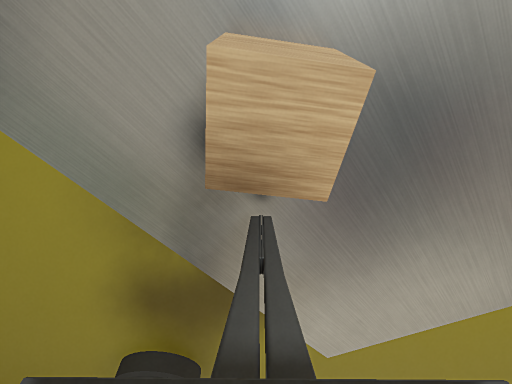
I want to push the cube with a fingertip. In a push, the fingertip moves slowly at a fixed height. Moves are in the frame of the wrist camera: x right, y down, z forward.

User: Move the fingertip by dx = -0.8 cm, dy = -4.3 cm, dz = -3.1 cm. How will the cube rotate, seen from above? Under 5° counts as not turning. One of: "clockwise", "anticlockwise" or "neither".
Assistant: clockwise
